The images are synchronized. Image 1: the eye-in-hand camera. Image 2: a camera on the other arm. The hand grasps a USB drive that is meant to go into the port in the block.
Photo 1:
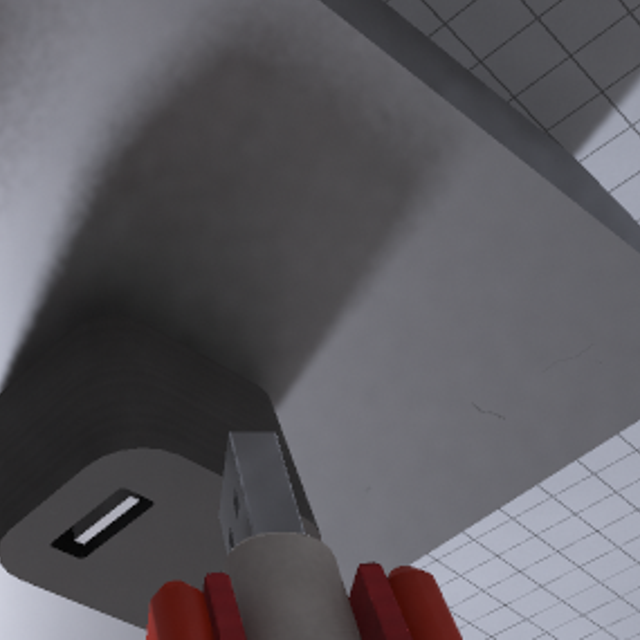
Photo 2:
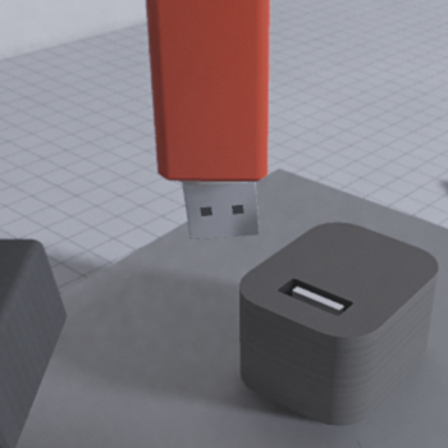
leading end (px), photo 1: [246, 473]
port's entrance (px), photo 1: [101, 524]
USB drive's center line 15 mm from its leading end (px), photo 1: [281, 617]
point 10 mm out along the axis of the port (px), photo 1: [115, 612]
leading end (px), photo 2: [225, 230]
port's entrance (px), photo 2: [315, 296]
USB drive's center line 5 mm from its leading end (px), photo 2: [222, 206]
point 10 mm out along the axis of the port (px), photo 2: [318, 246]
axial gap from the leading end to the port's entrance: 0.0054 m
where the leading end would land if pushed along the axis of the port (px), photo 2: [225, 256]
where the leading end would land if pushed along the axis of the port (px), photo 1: [231, 429]
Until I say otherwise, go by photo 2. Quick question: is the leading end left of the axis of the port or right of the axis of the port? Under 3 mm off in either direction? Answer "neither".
left
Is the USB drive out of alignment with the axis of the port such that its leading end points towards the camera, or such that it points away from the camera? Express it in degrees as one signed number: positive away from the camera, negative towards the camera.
5
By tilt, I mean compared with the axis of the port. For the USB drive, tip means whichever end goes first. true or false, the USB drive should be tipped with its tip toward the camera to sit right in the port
true
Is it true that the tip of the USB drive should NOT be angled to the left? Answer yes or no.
no
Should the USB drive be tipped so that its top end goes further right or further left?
right
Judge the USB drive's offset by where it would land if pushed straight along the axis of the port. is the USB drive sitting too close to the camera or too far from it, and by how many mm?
too far from the camera, 12.1 mm
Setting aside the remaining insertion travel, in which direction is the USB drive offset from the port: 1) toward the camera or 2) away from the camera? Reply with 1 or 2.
2
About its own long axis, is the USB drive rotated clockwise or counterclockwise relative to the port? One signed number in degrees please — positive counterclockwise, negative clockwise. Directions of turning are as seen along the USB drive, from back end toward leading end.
39
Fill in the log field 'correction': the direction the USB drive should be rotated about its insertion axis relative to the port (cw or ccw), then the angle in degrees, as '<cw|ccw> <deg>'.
cw 39
